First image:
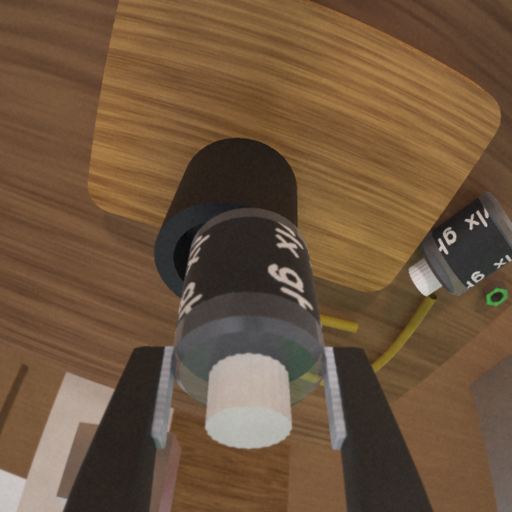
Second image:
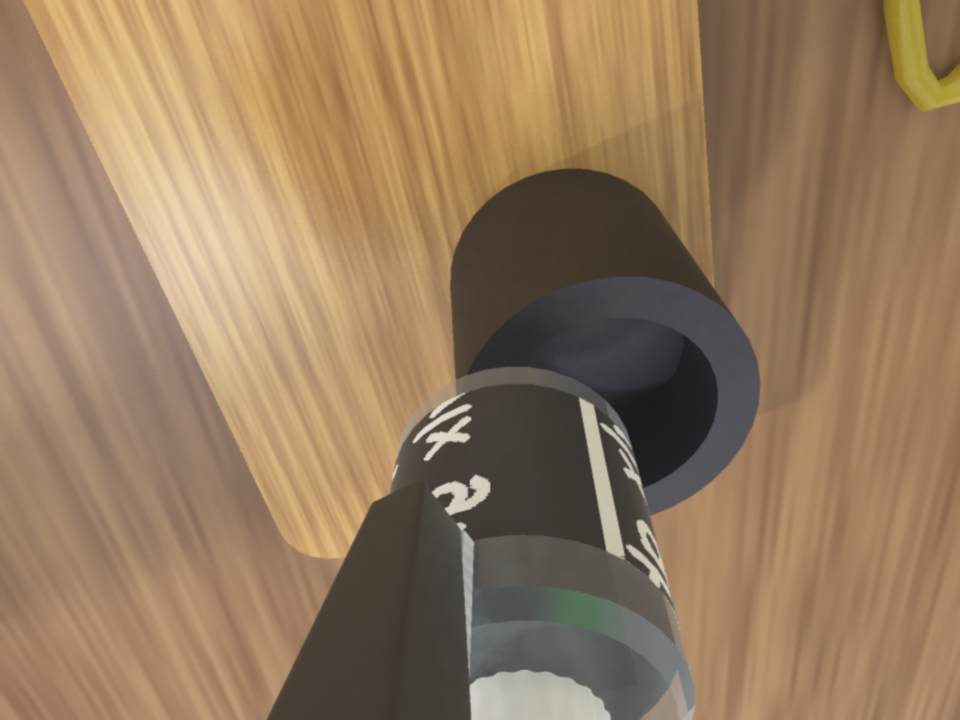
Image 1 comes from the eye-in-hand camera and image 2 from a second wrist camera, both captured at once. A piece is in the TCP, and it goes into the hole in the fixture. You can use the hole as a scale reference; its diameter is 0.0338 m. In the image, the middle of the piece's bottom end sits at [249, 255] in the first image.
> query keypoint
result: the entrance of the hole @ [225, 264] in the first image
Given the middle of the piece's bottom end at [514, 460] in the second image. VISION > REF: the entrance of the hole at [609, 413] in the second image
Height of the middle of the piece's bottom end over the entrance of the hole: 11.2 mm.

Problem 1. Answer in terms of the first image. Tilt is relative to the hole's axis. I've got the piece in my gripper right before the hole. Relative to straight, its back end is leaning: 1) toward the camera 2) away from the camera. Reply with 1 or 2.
1
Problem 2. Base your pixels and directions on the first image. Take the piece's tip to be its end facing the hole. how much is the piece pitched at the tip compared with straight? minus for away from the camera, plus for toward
-3°
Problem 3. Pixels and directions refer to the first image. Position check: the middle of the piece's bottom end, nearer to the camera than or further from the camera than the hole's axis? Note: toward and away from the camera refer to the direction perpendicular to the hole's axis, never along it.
Nearer
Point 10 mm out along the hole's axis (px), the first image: [221, 285]
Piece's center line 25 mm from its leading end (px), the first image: [249, 319]
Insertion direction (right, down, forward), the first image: [0.08, -0.70, 0.71]
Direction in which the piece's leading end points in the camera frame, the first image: [0.01, -0.68, 0.74]
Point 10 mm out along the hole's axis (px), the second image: [623, 454]
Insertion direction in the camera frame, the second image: [-0.06, -0.53, 0.85]
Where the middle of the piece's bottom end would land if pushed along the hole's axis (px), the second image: [507, 414]
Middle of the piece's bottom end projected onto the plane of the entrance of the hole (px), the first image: [252, 231]
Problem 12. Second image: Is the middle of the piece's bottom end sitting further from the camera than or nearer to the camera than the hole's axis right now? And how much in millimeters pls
4 mm nearer
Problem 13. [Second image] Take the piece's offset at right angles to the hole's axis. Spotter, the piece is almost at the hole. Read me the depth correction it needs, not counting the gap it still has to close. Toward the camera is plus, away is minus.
-4 mm
